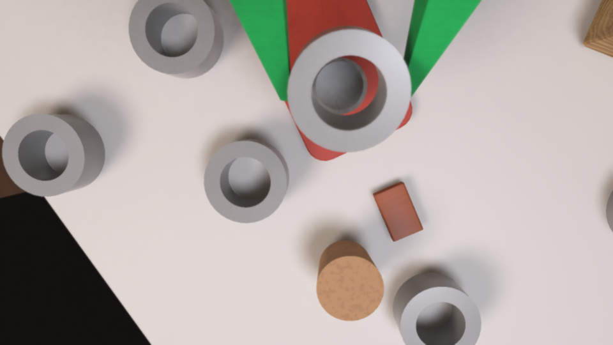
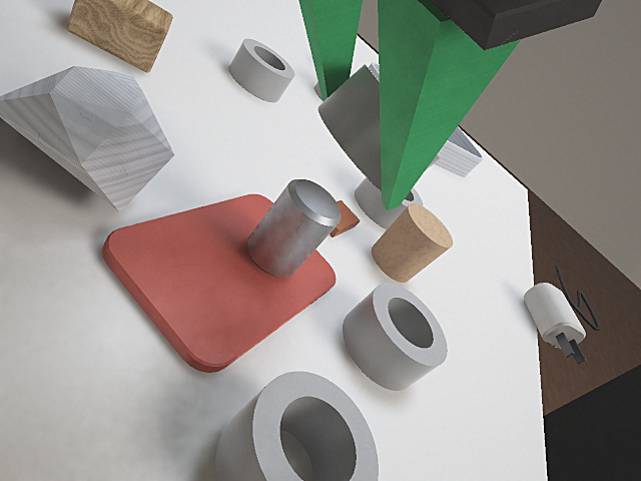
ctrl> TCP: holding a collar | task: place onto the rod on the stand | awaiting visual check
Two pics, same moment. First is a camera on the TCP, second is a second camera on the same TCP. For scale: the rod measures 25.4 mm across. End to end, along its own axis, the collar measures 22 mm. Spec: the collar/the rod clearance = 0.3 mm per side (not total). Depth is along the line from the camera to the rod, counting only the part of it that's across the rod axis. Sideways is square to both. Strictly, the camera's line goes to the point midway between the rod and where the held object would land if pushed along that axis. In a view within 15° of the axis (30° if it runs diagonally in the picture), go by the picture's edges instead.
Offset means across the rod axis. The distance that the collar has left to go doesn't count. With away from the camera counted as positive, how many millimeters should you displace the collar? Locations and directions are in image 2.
-1.1 mm

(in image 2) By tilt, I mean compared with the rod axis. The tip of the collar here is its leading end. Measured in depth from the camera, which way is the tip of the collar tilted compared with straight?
Toward the camera

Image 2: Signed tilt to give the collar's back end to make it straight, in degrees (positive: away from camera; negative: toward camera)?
-12°

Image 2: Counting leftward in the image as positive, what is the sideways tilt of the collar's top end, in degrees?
-10°

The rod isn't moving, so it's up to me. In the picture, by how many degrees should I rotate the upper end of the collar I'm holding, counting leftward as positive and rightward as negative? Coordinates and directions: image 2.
10°
